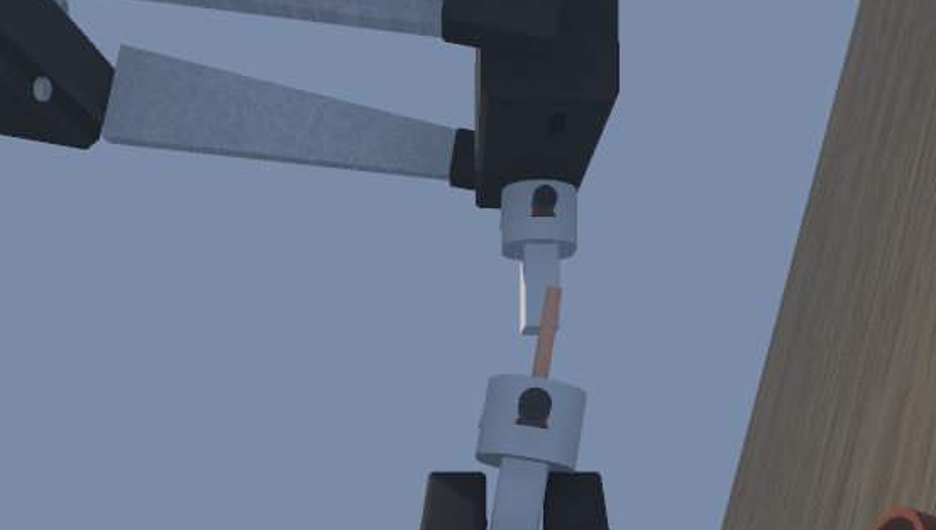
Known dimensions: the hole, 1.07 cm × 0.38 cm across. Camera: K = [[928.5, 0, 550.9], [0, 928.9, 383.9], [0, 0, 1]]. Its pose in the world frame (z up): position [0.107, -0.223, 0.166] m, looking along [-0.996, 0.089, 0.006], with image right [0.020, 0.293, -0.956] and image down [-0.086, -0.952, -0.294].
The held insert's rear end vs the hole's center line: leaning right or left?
left
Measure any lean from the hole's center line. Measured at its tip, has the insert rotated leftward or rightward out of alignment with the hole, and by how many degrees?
Rightward, 10°
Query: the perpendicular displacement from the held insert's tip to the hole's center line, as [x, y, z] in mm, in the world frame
[-2.3, 0.4, -1.2]
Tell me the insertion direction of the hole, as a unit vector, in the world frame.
[0.00, 0.95, 0.30]
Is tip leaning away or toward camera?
away
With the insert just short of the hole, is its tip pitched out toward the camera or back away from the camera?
Back away from the camera
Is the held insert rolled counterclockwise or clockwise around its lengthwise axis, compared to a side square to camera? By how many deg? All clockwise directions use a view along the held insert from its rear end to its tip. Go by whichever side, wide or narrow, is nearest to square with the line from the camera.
0°
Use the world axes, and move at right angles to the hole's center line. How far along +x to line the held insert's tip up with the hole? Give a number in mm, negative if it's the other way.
-2.3
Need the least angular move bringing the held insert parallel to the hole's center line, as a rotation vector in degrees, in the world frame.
[10, 2, -7]
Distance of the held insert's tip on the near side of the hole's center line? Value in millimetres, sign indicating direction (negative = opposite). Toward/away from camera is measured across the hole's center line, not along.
2.3
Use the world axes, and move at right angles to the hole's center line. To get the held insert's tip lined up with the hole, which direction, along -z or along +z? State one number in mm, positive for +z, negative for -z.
-1.2
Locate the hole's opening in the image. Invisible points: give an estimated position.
(558, 124)
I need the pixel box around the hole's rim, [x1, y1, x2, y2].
[545, 113, 571, 134]
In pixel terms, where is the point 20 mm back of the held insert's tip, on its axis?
(535, 404)
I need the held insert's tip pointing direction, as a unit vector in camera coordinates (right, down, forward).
[0.16, -0.96, 0.21]
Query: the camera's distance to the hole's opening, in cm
17.6 cm
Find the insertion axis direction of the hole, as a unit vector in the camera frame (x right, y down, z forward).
[-0.01, -1.00, 0.09]
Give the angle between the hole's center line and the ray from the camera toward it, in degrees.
69
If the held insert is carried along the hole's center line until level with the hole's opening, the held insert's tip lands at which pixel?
(551, 119)
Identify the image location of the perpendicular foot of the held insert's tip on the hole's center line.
(559, 297)
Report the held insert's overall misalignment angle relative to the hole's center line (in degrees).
12
